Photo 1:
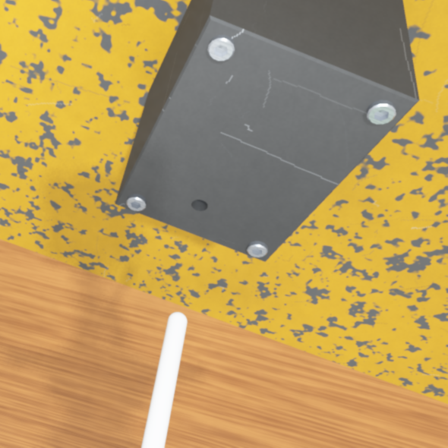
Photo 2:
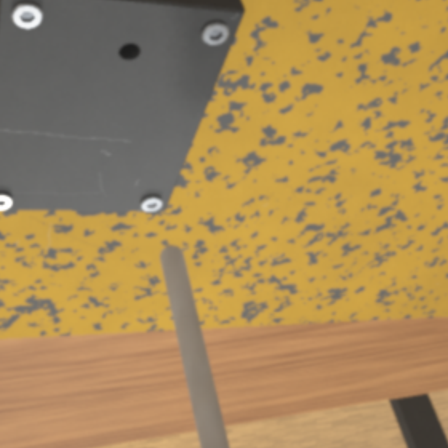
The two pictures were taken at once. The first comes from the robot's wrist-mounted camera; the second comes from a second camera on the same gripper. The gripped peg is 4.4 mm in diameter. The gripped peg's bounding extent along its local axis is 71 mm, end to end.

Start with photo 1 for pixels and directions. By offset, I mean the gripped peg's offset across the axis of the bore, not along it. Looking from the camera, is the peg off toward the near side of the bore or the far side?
Near side
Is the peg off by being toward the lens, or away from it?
Toward the lens, 9.7 mm.
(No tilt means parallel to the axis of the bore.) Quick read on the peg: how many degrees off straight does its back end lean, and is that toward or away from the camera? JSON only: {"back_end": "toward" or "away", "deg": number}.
{"back_end": "toward", "deg": 3}
